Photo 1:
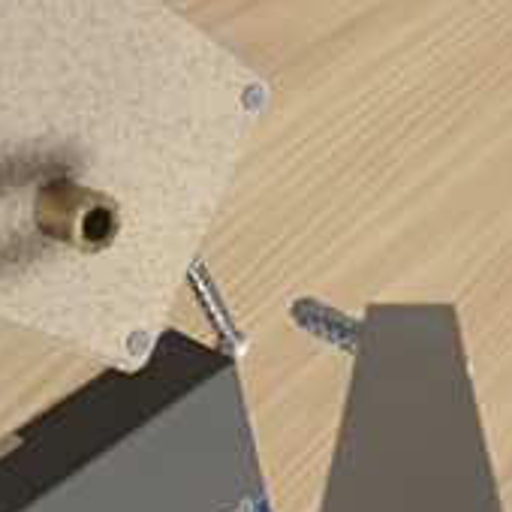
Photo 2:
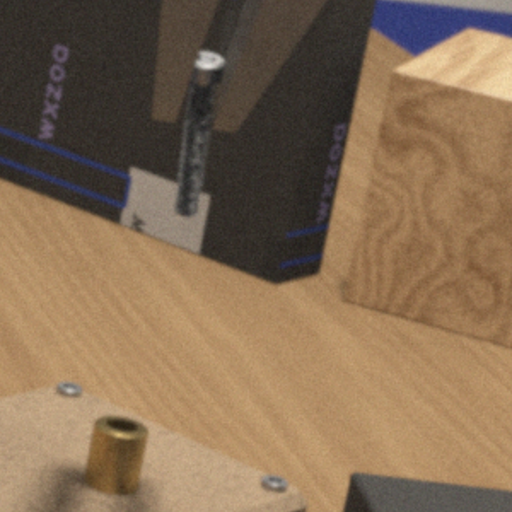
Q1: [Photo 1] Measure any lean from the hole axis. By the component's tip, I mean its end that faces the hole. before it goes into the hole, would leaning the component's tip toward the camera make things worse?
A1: no
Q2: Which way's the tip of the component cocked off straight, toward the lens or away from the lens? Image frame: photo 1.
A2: Away
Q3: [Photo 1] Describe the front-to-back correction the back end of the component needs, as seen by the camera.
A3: Leaning away from the camera
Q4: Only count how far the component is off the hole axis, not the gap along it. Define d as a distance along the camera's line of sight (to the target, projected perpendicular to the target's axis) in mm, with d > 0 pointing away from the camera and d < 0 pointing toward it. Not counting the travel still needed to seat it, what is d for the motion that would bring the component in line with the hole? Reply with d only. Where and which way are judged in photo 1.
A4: -6.7
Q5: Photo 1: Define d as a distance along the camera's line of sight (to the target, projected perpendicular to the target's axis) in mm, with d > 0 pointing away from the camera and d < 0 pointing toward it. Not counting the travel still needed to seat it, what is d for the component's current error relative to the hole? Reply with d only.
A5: 6.7
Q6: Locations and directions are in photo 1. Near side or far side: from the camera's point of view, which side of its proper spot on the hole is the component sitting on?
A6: Far side
